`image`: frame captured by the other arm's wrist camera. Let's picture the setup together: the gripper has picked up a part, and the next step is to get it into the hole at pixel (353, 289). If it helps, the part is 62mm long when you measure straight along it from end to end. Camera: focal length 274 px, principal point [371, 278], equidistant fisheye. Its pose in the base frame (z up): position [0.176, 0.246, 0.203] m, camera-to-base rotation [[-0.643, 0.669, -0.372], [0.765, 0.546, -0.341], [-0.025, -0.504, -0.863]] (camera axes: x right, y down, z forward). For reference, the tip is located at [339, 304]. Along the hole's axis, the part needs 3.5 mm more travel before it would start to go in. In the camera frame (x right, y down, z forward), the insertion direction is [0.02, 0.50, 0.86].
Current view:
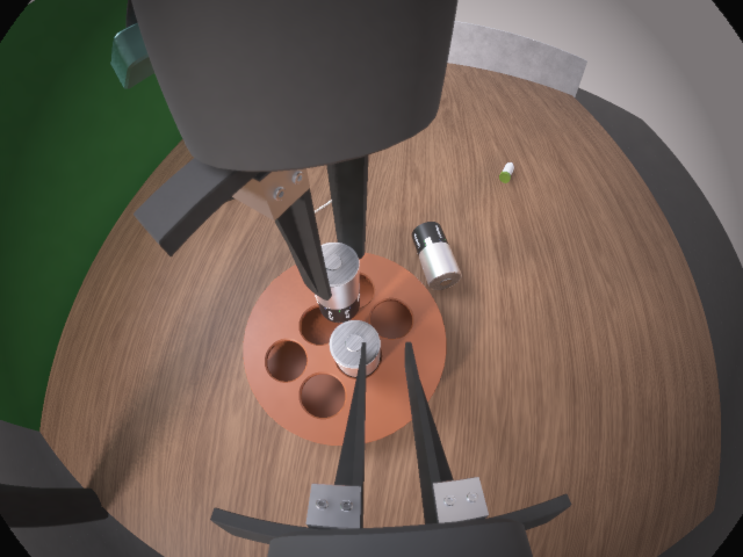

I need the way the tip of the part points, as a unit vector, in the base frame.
[0.03, -0.05, -1.00]
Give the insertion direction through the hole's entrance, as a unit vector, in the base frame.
[0.00, 0.00, -1.00]
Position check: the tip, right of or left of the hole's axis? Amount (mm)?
14.1 mm left
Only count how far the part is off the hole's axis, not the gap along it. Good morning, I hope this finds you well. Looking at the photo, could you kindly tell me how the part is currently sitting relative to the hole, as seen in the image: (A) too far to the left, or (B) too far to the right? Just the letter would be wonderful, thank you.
A
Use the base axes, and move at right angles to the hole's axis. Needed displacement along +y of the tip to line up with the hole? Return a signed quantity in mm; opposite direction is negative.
-1.2
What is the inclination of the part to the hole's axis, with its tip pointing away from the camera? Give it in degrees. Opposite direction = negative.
1
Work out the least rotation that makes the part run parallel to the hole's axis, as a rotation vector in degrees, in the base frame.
[3, 2, 0]
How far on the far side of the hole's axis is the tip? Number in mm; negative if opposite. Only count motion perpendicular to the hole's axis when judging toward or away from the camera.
-11.6
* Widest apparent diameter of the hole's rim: 40 px
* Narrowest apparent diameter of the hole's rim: 35 px
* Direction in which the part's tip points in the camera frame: [-0.03, 0.50, 0.87]
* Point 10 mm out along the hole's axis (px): [352, 284]
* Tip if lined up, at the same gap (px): [353, 287]
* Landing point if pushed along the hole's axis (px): [340, 305]
